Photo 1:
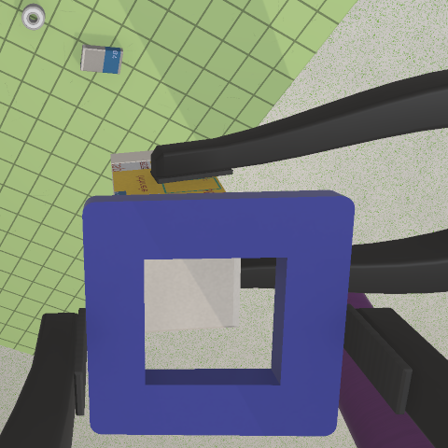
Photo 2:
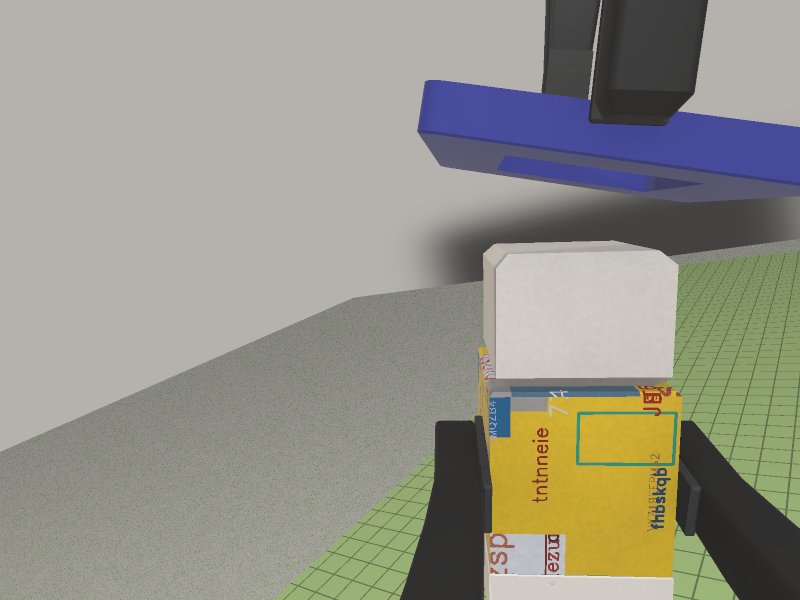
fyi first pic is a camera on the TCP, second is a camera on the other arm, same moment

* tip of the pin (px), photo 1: [184, 289]
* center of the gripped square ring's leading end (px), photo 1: [207, 310]
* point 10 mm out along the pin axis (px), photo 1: [192, 315]
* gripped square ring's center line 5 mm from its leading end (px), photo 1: [212, 321]
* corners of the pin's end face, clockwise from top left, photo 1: [133, 250], [234, 242], [232, 325], [139, 331]
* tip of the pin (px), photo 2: [566, 246]
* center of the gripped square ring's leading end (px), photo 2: [584, 175]
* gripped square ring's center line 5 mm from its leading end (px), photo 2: [590, 143]
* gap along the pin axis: 11.2 mm
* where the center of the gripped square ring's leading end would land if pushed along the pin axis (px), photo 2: [582, 247]
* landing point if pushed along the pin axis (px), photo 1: [197, 281]
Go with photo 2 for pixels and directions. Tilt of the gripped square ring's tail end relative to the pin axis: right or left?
right
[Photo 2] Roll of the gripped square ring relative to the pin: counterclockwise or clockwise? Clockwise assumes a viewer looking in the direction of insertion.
clockwise
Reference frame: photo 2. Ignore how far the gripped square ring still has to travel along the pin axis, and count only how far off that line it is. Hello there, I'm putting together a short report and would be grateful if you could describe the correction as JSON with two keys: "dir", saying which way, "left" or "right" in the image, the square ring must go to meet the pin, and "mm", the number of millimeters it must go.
{"dir": "left", "mm": 2.5}
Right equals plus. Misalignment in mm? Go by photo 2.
2.5 mm
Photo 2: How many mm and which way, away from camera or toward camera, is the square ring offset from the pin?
2.4 mm toward the camera.
